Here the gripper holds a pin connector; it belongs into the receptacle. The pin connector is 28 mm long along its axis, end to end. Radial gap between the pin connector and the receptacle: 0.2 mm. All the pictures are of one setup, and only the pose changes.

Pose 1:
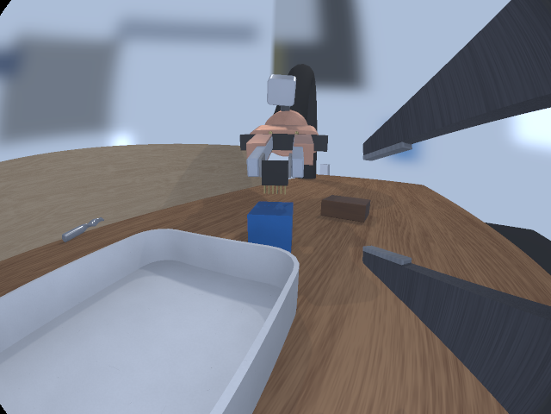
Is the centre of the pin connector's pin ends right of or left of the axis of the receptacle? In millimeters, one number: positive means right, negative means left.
0.0

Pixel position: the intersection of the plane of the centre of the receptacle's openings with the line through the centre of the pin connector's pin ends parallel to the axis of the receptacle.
[274, 205]

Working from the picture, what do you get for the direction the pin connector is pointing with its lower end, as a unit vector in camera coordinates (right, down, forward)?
[-0.02, 0.97, 0.24]

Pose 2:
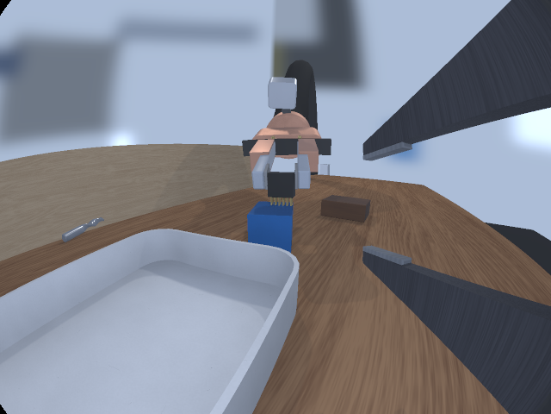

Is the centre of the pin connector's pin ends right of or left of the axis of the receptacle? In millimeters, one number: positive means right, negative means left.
5.9

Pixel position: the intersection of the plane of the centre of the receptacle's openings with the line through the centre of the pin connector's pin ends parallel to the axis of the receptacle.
[281, 206]

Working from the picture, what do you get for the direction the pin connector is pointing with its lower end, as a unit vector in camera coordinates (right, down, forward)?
[0.02, 0.96, 0.28]

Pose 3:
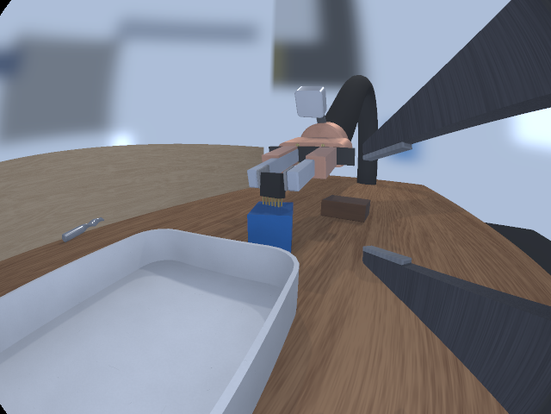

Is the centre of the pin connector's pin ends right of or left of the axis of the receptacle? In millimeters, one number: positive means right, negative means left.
-2.4

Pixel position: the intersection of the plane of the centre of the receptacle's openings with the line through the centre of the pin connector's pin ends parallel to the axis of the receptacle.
[272, 205]

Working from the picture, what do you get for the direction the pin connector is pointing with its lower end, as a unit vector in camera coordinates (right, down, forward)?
[-0.04, 0.98, 0.20]

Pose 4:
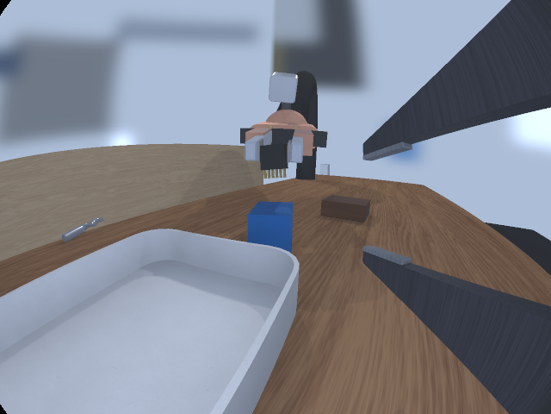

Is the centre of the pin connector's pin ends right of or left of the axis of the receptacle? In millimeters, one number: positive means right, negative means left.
-0.1

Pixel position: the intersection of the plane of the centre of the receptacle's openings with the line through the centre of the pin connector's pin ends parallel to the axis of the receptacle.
[274, 205]

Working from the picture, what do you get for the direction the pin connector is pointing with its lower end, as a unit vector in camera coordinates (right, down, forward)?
[0.06, 0.98, 0.18]

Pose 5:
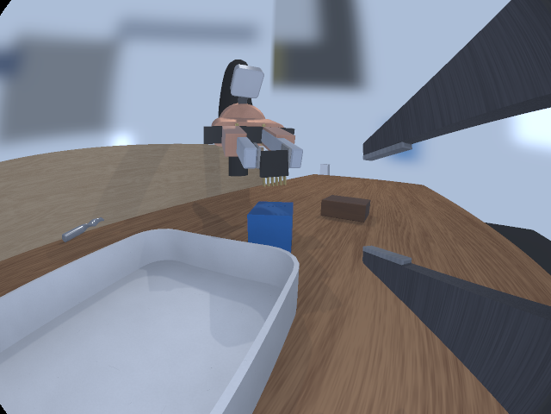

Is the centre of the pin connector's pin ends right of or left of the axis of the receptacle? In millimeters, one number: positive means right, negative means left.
-0.3

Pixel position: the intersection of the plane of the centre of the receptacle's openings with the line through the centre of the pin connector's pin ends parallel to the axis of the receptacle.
[274, 208]

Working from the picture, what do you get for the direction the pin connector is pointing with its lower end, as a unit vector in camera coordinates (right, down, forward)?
[0.04, 0.97, 0.24]

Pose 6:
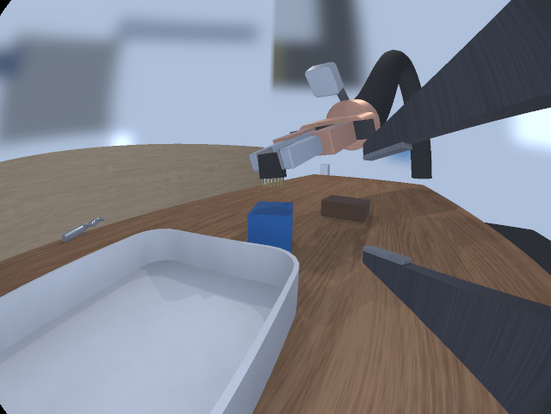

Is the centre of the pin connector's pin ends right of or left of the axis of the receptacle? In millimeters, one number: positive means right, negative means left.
-1.0

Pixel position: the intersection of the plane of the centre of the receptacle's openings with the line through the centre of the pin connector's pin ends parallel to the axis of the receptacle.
[273, 206]

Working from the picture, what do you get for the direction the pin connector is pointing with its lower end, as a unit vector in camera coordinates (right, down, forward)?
[0.09, 0.97, 0.21]
